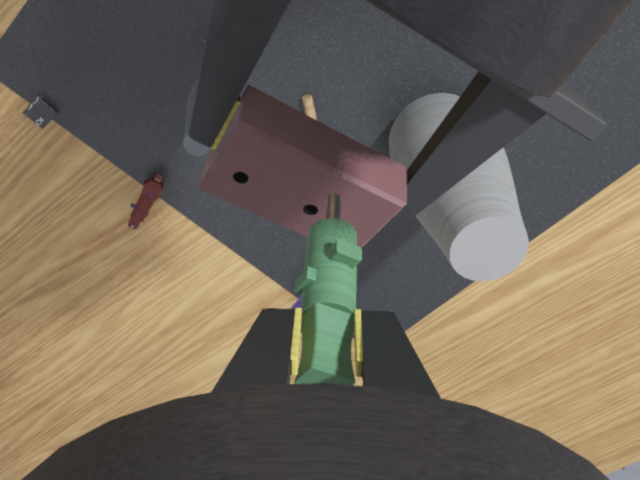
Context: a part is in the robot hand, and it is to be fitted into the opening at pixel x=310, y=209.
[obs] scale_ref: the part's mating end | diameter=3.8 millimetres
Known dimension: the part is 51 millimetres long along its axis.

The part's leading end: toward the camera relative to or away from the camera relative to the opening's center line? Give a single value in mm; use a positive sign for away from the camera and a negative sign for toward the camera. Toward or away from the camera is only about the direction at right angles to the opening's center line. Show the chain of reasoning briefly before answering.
Tip at [334, 198], opening at [310, 209]
Gap along the axis ≈ 9.5 mm
Pushed straight in, it lands at [336, 172]
Its miss has a component of 39.4 px toward the camera
Scale that way ≈ 2.67 px/mm
Offset = 39.4 / 2.67 = 14.8 mm
So: -14.8
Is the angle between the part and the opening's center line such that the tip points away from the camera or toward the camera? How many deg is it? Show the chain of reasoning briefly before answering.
If it were straight, the part would be seen about 45° from end-on
It's seen about 45° from end-on
Its rear end leans 45 - 45 = 0°
So: 0°
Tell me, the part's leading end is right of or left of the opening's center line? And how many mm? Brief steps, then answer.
Tip at [334, 198], opening at [310, 209]
Gap along the axis ≈ 9.5 mm
Pushed straight in, it lands at [336, 172]
Its miss has a component of 21.9 px right
Scale that way ≈ 3.71 px/mm
Offset = 21.9 / 3.71 = 5.9 mm
So: 5.9 mm right
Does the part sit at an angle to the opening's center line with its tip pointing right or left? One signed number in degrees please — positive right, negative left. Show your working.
Tip at [334, 198]
30 mm back along its center line: [329, 296]
If it were straight, that would be at [325, 296]
The difference has a component of 3.2 px right
At about 4.62 px/mm, that's 3.2 / 4.62 = 0.7 mm
Its rear end leans asin(0.7 / 30) = 1° that way, so its tip points left
So: -1
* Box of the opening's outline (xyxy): [303, 204, 318, 215]
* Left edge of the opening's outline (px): [303, 209]
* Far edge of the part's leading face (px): [333, 203]
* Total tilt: 1°
